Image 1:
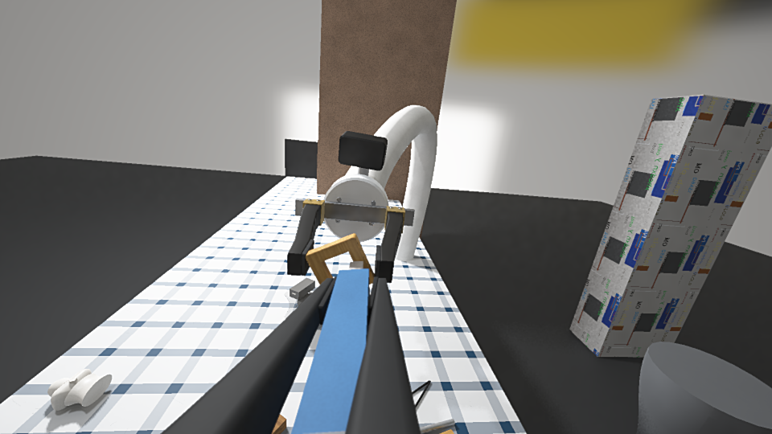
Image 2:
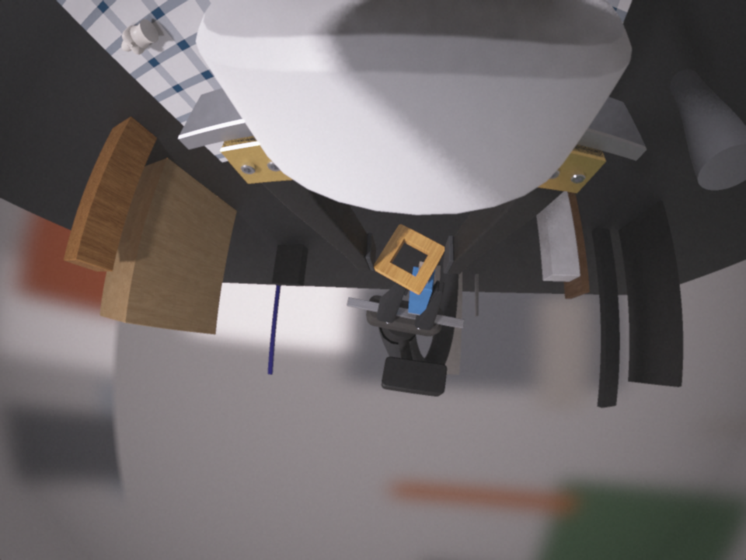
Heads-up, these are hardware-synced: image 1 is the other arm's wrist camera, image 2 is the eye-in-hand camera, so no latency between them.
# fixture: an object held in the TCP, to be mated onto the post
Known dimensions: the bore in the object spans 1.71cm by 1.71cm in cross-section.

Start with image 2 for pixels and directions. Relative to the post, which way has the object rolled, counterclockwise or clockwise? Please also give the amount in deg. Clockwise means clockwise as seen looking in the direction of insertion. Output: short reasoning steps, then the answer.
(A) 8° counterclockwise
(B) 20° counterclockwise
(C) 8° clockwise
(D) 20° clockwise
Across its leading end, its midline runs from (387, 248) to (432, 273)
Matched to the post, that would run from (384, 256) to (435, 264)
So it's rolled about 20° clockwise
Answer: D
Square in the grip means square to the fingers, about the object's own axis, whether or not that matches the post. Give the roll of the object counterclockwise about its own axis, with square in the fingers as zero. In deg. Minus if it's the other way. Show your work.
Across its leading end, its midline runs from (387, 248) to (432, 273)
Square in the fingers, that would run from (383, 259) to (435, 261)
So it's rolled about 28° clockwise
Answer: -28
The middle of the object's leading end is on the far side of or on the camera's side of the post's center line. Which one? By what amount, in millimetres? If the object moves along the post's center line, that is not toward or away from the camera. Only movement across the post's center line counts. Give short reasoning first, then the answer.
Image 2: leading end at (409, 260), post at (424, 268)
Image 1: leading end at (340, 269), post at (357, 267)
Let g be the gap along the axis, d the offset away from image 2's camera, and s the offset to the right in image 2
s ≈ -9.6 mm
In image 2 it looks 2.6 mm out along the axis: 0.35 g + 0.93 d + 0.07 s = 2.6
In image 1 it looks -2.5 mm out along the axis: 0.39 g - 0.91 d + 0.13 s = -2.5
Solving: g = 2.7 mm, d = 2.5 mm
Answer: far side, 2.5 mm
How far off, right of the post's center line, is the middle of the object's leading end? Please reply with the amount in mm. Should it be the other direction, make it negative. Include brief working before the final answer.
Leading end at (409, 260), post at (424, 268)
Gap along the axis ≈ 2.6 mm
Pushed straight on, it lands at (409, 262)
Its miss has a component of 15.9 px left
Scale that way ≈ 1.66 px/mm
Offset = 15.9 / 1.66 = 9.6 mm
Answer: -9.6
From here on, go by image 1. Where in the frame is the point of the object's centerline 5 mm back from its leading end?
(341, 265)
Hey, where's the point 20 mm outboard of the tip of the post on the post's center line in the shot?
(358, 255)
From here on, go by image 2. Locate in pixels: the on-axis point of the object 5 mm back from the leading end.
(409, 258)
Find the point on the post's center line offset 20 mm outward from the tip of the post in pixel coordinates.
(427, 255)
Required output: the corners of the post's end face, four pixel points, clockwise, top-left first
(419, 261), (431, 263), (430, 274), (417, 272)
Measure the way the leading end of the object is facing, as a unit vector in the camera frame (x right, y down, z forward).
[0.10, 0.24, 0.96]
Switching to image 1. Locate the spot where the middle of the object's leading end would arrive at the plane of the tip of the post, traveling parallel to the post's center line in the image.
(340, 271)
